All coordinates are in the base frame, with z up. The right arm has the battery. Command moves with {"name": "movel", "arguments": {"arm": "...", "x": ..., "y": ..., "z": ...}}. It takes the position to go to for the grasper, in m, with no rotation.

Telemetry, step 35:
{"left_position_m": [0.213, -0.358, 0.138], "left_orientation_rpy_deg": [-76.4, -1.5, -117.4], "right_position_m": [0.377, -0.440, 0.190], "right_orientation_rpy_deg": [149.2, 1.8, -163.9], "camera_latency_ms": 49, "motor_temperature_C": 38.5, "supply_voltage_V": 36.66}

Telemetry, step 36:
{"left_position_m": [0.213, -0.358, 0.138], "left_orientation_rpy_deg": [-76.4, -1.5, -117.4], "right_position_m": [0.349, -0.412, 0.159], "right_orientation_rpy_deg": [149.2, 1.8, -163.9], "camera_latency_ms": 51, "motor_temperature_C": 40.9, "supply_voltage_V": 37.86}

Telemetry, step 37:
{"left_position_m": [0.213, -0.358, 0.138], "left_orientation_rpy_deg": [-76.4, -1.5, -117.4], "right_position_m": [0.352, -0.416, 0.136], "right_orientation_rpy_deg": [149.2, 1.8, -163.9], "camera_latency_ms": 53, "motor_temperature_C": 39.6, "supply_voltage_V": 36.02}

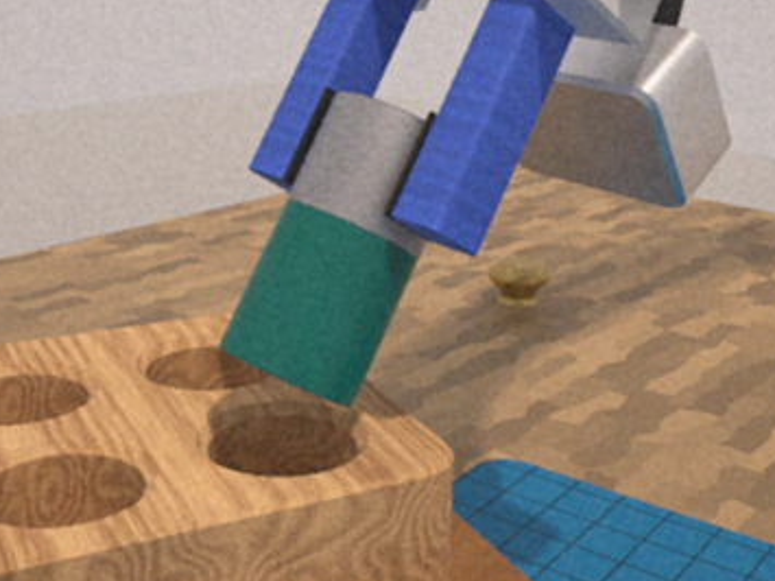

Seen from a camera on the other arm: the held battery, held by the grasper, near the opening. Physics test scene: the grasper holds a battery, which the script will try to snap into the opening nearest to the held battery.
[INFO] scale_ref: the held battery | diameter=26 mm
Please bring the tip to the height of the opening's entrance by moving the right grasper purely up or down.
{"name": "movel", "arguments": {"arm": "right", "x": 0.352, "y": -0.416, "z": 0.125}}

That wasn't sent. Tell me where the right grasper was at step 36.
[0.349, -0.412, 0.159]

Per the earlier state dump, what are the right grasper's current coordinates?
[0.352, -0.416, 0.136]

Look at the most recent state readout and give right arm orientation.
[149.2, 1.8, -163.9]
